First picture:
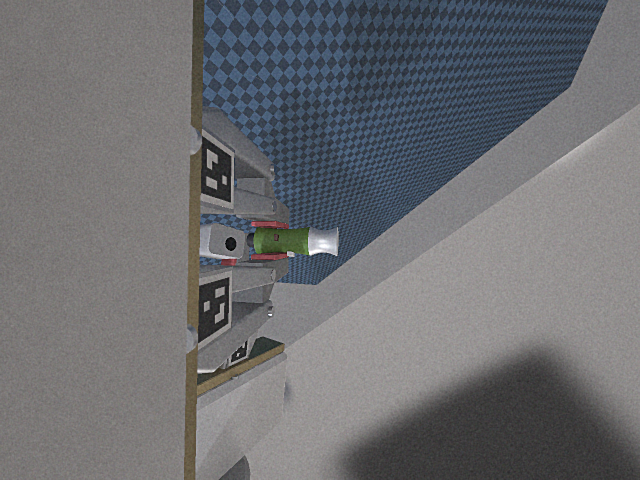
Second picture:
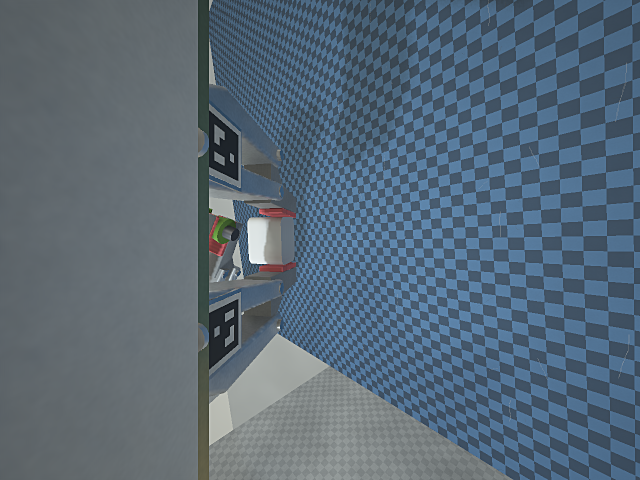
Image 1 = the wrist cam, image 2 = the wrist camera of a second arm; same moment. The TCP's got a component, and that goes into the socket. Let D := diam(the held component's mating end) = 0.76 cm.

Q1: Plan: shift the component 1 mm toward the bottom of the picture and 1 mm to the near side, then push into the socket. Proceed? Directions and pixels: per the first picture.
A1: Not yet. Tilt the component's back end 4.4 degrees toward the top of the picture and 20.1 degrees to the near side, pivoting on its tip. Then make that move, and guide it straight in.
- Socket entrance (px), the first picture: (231, 244)
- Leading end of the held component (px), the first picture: (249, 240)
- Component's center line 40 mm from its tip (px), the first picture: (322, 241)
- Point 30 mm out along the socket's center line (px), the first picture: (272, 241)
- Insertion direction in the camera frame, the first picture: [-0.88, 0.05, 0.47]
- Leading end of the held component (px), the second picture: (235, 235)
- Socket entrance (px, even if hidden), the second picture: (255, 236)
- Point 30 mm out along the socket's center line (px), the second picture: (208, 236)
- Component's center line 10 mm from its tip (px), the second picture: (220, 228)
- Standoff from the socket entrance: 14 mm
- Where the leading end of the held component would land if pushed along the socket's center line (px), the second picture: (256, 235)
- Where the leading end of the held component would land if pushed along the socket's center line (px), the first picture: (232, 241)
